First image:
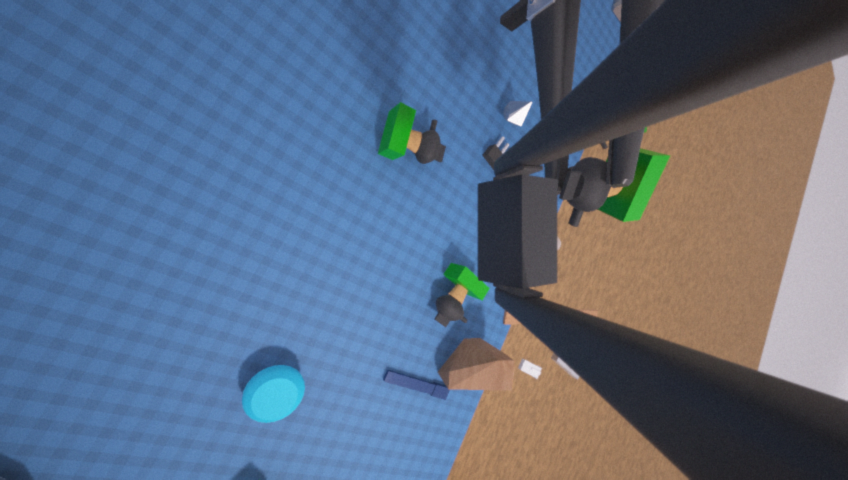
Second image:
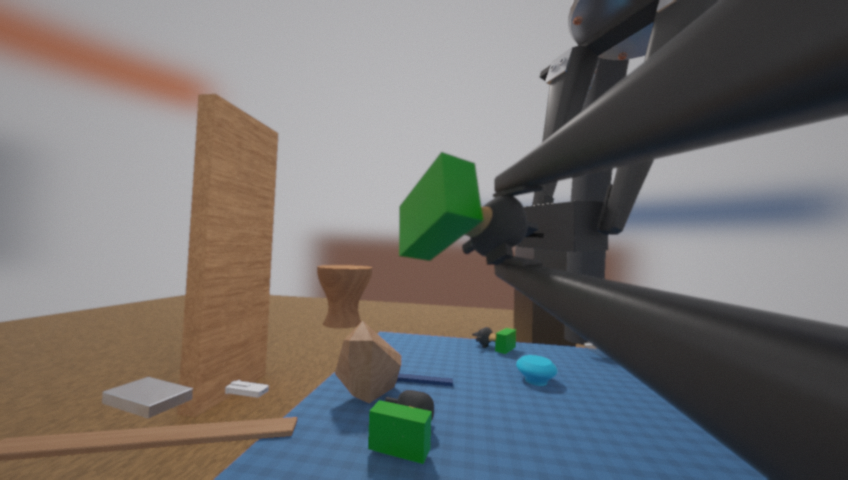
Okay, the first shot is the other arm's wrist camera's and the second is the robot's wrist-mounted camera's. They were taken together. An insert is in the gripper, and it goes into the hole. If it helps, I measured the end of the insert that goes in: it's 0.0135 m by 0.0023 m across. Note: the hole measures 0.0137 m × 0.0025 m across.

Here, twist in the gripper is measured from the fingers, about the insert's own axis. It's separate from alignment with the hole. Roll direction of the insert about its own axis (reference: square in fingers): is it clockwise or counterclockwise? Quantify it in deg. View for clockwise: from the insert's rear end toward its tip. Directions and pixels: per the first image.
26° counterclockwise
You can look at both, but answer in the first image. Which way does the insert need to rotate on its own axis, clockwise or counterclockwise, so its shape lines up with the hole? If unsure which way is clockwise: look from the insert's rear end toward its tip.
Clockwise
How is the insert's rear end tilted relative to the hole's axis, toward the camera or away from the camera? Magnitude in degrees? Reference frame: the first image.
11° toward
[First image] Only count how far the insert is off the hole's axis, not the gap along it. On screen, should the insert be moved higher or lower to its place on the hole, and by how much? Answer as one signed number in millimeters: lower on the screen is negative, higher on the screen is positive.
-27.2 mm
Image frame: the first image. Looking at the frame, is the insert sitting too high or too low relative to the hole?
Too high
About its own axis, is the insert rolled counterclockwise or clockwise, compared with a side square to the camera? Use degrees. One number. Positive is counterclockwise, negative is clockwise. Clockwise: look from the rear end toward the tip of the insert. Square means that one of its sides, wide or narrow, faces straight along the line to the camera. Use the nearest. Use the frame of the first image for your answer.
21
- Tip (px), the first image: (564, 186)
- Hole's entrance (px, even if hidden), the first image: (524, 245)
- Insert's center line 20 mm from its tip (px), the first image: (595, 184)
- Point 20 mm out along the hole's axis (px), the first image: (552, 244)
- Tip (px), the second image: (526, 234)
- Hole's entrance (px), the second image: (534, 235)
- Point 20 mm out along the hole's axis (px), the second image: (501, 235)
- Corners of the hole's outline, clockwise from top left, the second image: (525, 232), (543, 232), (543, 237), (525, 237)
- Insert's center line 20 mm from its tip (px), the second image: (486, 224)
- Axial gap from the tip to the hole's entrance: 26.9 mm
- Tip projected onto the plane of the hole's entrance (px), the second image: (577, 233)
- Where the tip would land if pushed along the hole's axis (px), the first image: (527, 181)
